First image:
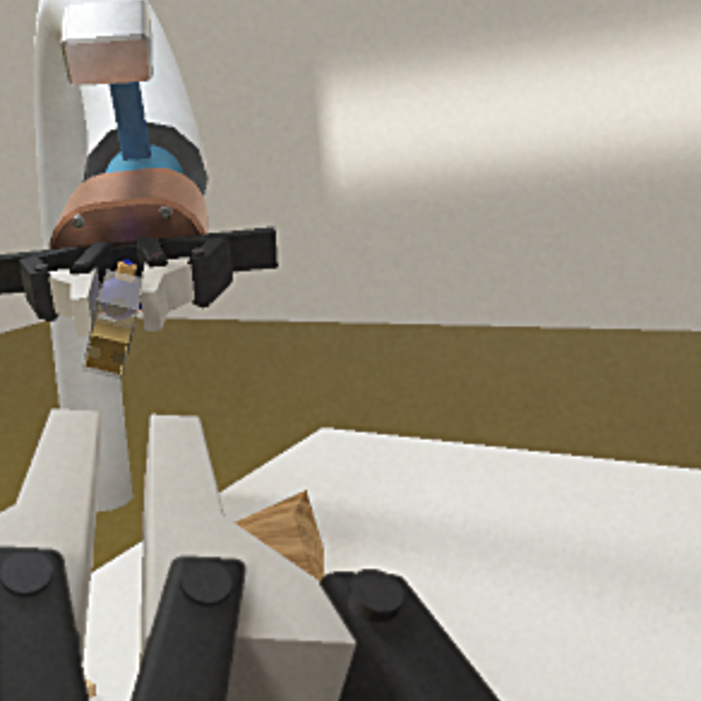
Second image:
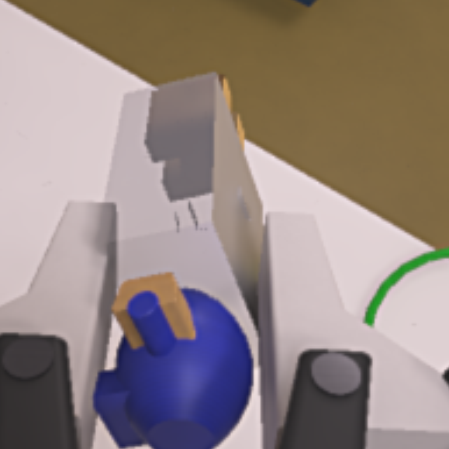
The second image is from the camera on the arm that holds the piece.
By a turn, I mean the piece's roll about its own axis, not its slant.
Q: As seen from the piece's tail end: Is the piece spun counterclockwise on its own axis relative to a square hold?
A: Yes
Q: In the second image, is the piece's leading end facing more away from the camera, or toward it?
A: Away
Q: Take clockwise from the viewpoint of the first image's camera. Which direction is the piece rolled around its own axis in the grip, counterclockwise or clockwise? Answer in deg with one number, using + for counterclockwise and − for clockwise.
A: -19.8
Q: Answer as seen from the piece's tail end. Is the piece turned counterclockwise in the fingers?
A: Yes
